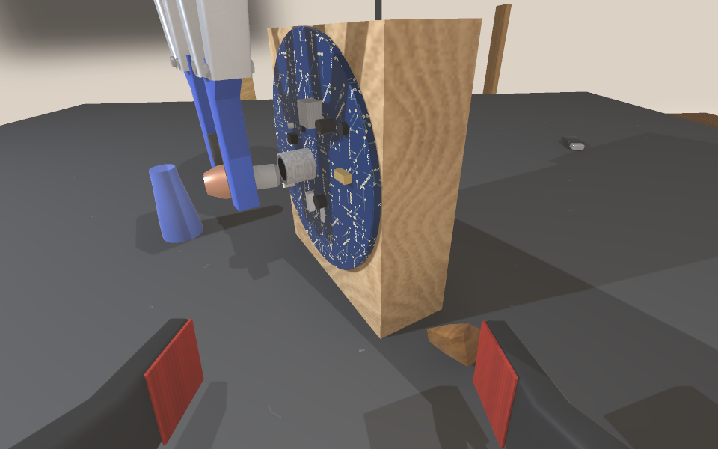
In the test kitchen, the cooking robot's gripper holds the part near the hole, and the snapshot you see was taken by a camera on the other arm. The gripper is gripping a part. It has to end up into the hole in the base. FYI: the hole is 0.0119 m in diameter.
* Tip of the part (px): (279, 174)
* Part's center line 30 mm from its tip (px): (216, 182)
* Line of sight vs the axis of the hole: 75°
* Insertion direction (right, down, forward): [0.87, -0.27, 0.41]
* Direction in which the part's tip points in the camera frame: [0.96, -0.16, 0.24]
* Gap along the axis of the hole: 2.0 mm
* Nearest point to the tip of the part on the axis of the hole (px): (278, 170)
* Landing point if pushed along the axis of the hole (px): (283, 174)
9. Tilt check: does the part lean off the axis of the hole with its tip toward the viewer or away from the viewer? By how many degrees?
Toward, 12°
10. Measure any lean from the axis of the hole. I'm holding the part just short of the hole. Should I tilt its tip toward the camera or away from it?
Away from the camera.
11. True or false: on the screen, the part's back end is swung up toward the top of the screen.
True
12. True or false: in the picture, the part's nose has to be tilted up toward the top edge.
True
